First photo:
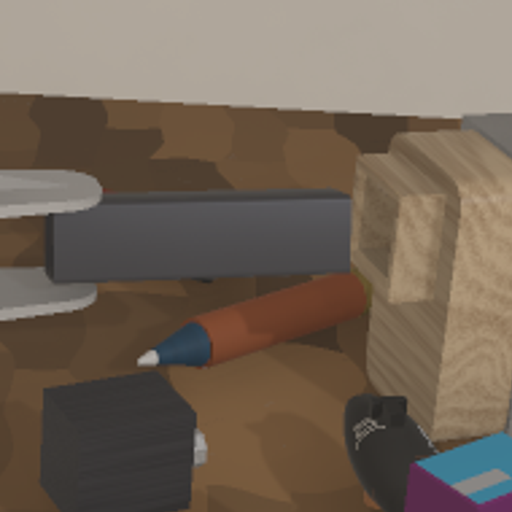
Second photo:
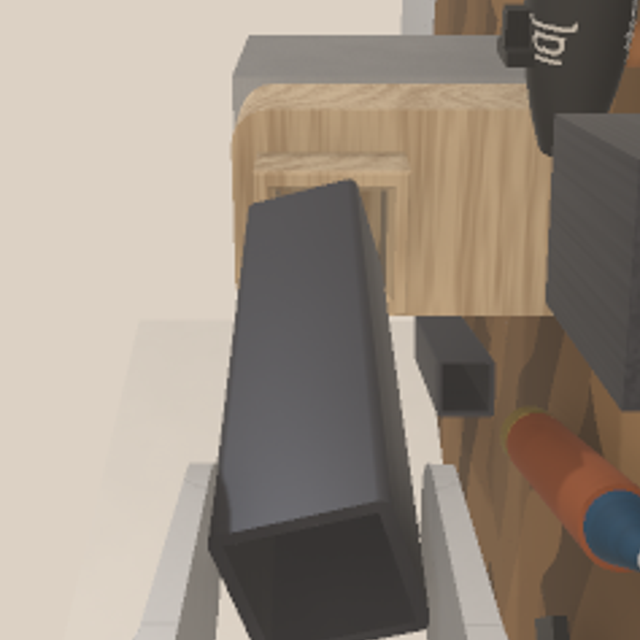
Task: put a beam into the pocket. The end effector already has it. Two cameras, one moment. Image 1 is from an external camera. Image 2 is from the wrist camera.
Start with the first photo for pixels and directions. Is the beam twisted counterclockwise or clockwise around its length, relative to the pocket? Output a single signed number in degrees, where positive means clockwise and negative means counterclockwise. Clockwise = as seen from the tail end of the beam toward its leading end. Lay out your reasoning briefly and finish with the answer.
Across its leading end, its midline runs from x=339, y=268 to x=340, y=191
Matched to the pocket, that would run from x=337, y=265 to x=343, y=193
So it's rolled about 16° counterclockwise
=> -16

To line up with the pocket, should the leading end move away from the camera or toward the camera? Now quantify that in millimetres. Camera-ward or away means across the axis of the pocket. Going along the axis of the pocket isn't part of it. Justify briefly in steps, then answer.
The first photo: leading end at x=340, y=229, pocket at x=372, y=227
The second photo: leading end at x=315, y=238, pocket at x=331, y=245
Let g be the gap along the axis, d the offset away from the first photo's camera, and s the offset downward in the first photo
s ≈ 0.0 mm
In the first photo it looks 8.3 mm out along the axis: 0.92 g + 0.4 d = 8.3
In the second photo it looks -1.3 mm out along the axis: 0.4 g + 0.85 d - 0.35 s = -1.3
Solving: g = 12.2 mm, d = -7.3 mm
=> Away, 7.3 mm

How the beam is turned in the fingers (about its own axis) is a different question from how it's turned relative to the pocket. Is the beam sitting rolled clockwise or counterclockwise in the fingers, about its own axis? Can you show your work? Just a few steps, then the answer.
Across its leading end, its midline runs from x=339, y=268 to x=340, y=191
Square in the fingers, that would run from x=337, y=265 to x=343, y=193
So it's rolled about 16° counterclockwise
=> Counterclockwise

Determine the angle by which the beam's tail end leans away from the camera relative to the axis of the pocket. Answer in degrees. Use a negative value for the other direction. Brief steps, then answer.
If it were straight, the beam would be seen about 68° from end-on
It's seen about 74° from end-on
Its tail end leans 74 - 68 = 6° away from the camera, so its leading end points toward the camera
=> +6

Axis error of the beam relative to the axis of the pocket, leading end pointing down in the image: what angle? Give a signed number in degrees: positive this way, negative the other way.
+2

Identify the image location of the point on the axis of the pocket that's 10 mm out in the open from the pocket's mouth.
x=337, y=230

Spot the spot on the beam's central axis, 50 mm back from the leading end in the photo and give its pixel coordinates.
x=146, y=235

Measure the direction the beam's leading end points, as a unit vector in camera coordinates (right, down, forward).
[0.96, -0.03, 0.29]

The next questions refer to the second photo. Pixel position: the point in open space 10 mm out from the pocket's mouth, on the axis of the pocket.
x=332, y=267

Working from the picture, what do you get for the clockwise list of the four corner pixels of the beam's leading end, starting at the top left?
x=245, y=205, x=355, y=176, x=383, y=271, x=278, y=297

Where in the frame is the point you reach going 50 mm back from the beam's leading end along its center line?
x=319, y=430

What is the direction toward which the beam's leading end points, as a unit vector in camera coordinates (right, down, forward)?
[0.00, -0.43, 0.90]

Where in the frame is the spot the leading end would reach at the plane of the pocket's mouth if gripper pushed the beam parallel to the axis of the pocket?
x=316, y=213

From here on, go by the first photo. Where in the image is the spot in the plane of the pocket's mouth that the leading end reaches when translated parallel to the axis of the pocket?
x=383, y=227
